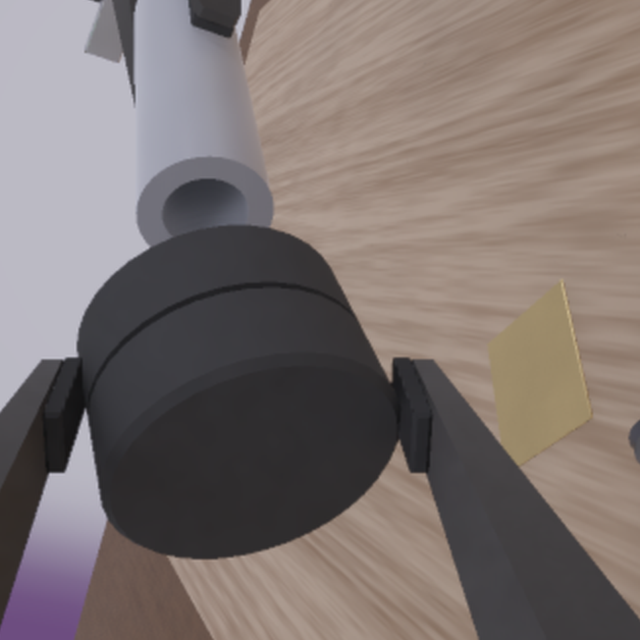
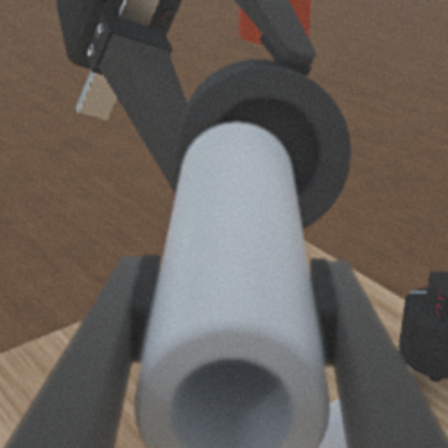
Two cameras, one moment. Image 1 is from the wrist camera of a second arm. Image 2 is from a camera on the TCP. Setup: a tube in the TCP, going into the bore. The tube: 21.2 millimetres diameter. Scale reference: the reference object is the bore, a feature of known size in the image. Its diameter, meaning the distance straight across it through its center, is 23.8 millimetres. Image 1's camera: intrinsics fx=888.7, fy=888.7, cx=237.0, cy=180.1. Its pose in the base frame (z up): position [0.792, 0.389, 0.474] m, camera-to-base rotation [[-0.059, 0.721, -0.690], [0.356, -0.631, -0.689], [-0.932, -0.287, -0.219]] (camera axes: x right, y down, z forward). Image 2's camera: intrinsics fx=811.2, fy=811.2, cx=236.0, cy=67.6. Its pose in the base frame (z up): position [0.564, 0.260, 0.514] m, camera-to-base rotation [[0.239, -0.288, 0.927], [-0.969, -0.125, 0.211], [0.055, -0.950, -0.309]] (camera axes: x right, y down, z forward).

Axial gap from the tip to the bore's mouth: 18.2 mm
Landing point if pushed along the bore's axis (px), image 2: x=233, y=157
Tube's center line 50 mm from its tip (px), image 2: x=233, y=312

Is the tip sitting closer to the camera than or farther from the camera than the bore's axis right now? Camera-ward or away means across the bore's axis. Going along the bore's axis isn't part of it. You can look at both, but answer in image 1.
Closer

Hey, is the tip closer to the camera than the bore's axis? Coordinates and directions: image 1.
Yes
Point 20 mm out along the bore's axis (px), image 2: x=272, y=173
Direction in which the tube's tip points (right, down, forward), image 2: [0.01, -0.23, 0.97]
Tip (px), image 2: x=236, y=175

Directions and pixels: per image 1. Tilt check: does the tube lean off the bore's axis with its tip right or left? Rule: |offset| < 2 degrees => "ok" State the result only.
Left

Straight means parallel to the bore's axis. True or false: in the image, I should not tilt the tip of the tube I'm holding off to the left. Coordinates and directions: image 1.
True
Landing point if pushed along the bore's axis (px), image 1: x=235, y=294
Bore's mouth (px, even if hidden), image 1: x=211, y=328
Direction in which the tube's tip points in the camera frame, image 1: [0.10, 0.58, -0.81]
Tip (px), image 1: x=205, y=213

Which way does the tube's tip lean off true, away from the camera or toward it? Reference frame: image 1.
Toward

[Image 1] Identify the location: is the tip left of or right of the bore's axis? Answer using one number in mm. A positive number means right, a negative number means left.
4.8

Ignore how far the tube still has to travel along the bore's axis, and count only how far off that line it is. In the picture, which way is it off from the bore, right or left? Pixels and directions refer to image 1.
right
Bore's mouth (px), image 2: x=264, y=153
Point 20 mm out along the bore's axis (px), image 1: x=181, y=239
